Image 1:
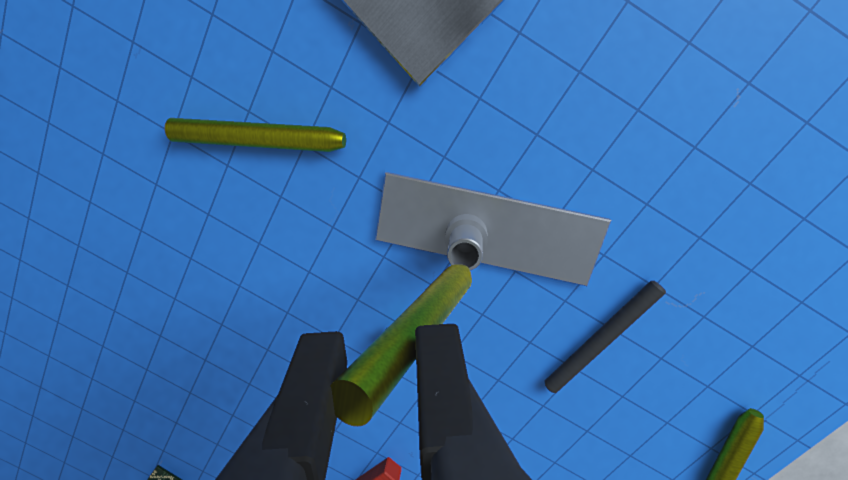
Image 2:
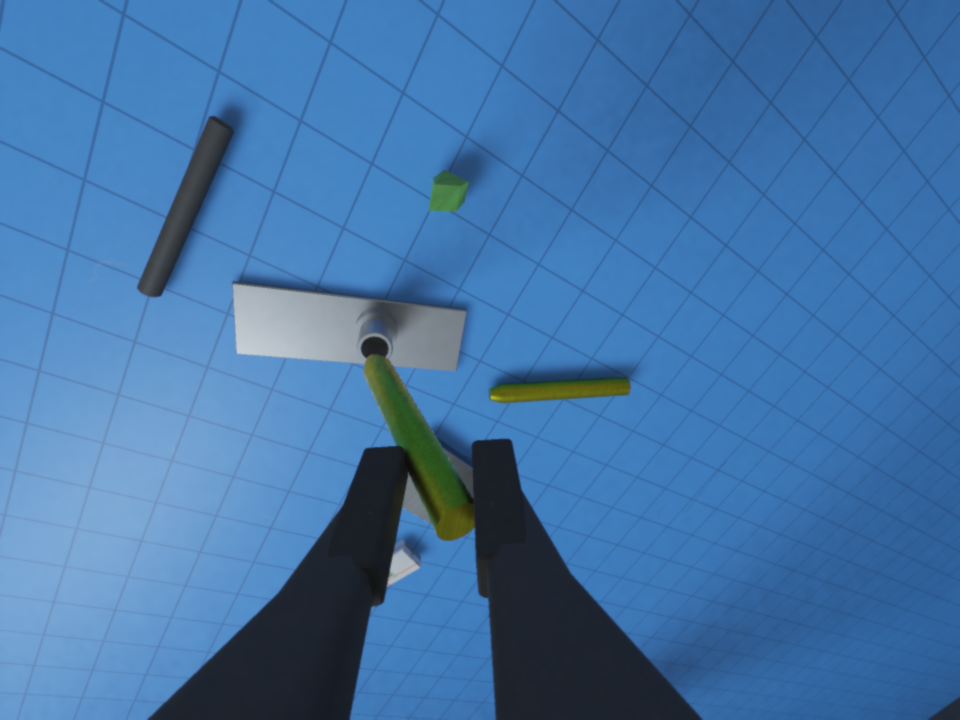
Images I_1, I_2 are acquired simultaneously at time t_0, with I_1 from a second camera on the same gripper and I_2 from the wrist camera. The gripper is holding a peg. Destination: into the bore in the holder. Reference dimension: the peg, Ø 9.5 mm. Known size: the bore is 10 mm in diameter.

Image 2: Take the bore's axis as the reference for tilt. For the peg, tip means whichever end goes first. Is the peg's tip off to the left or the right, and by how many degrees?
The left, 15°
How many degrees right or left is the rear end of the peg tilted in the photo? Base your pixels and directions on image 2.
15° right.
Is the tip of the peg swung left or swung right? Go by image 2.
It's swung left.
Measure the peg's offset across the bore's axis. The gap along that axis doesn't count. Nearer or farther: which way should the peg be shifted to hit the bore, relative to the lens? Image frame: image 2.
Farther
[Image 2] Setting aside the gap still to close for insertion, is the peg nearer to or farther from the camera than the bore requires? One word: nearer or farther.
nearer
